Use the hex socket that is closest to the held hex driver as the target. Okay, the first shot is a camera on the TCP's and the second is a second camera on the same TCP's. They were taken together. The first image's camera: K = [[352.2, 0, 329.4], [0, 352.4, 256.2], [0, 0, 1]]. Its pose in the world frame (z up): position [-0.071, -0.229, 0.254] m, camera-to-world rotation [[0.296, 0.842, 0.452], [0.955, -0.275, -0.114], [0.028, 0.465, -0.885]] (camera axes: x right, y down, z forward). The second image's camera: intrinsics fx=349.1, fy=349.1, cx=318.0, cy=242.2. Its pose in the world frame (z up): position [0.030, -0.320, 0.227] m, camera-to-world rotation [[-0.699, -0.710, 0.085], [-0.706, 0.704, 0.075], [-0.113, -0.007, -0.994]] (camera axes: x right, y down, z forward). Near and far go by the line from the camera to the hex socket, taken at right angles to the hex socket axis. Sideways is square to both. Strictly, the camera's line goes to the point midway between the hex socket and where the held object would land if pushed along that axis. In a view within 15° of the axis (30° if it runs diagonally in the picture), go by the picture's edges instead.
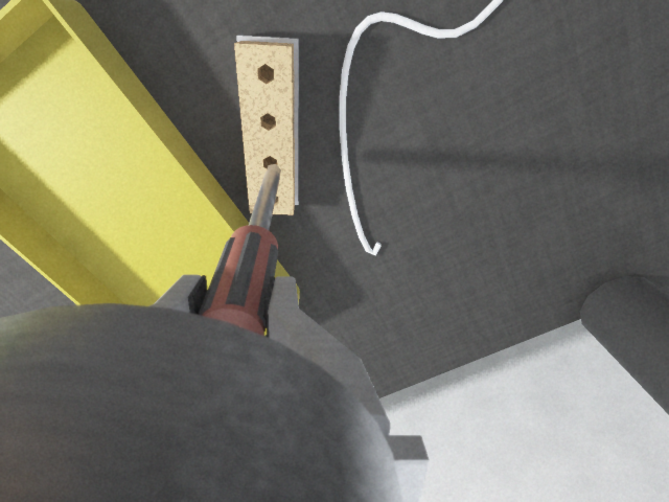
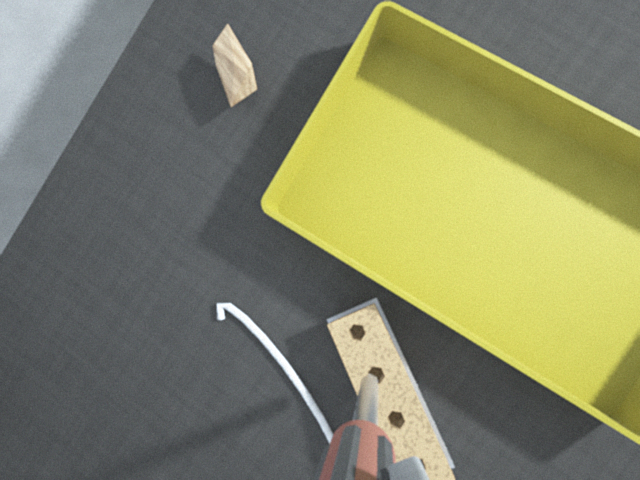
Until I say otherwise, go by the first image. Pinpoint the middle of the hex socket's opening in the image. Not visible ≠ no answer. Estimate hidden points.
(270, 163)
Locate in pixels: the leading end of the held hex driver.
(273, 170)
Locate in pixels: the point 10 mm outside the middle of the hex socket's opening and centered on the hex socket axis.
(268, 169)
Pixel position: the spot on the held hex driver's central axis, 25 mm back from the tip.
(269, 187)
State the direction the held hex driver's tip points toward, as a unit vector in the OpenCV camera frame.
[-0.03, -0.58, 0.82]
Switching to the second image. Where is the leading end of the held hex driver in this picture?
(369, 382)
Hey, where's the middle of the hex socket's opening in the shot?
(376, 375)
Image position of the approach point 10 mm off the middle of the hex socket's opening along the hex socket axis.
(375, 379)
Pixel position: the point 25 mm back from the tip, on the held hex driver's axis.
(368, 396)
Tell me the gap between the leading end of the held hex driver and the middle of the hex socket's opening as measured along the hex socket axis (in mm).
11.0
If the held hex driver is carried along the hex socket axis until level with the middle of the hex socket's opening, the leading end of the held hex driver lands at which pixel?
(370, 377)
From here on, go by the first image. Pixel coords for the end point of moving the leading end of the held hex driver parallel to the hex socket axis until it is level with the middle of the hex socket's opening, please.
(275, 164)
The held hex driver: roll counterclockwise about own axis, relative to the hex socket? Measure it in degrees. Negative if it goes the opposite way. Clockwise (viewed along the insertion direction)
-18
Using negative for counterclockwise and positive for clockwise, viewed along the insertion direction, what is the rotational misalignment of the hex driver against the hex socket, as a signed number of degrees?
+18°
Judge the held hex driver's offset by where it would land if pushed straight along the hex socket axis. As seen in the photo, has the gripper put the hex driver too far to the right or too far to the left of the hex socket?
It has put it too far to the right.
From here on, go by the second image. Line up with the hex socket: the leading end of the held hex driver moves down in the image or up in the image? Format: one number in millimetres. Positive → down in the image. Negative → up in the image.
-1.2
